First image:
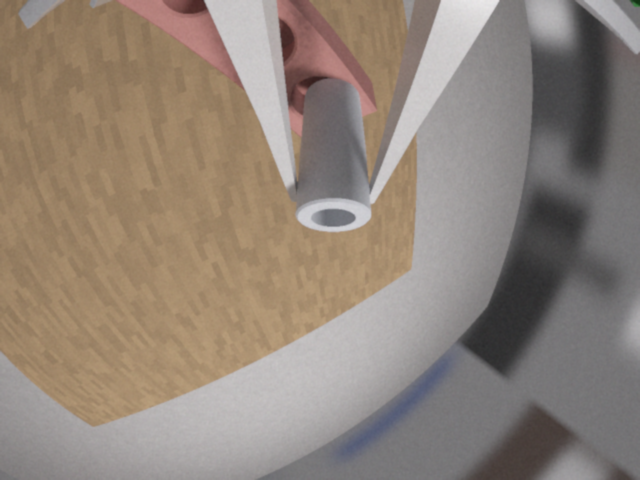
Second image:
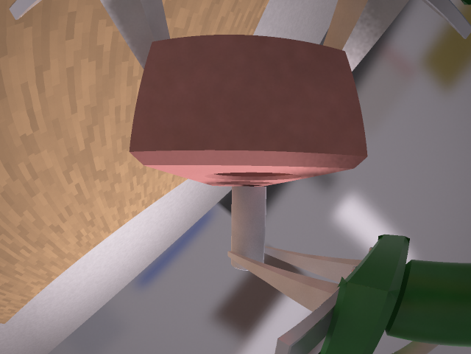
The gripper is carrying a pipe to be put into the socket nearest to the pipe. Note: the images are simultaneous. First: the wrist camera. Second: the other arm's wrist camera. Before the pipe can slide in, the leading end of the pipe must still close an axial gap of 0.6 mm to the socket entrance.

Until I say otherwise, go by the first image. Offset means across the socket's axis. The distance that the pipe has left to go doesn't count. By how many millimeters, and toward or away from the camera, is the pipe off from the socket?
1.6 mm toward the camera.
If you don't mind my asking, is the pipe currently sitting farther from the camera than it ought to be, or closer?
closer
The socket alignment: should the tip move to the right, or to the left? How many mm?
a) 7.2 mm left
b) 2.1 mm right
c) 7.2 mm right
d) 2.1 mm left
a
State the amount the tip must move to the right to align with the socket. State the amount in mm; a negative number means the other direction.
-7.2
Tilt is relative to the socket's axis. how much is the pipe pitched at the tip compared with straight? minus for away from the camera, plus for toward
+2°
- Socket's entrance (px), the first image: (318, 101)
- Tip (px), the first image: (332, 100)
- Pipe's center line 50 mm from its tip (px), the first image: (333, 174)
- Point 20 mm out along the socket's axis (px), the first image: (317, 125)
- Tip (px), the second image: (249, 186)
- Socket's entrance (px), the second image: (241, 185)
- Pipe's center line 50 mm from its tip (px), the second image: (248, 243)
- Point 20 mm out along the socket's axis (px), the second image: (241, 209)
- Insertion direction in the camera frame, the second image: [0.01, -1.00, 0.08]
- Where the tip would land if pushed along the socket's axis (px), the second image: (249, 185)
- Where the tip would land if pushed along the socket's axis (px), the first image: (332, 99)
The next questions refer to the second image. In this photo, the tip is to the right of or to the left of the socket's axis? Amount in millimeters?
Right, 6.6 mm
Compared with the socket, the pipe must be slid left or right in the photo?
Left
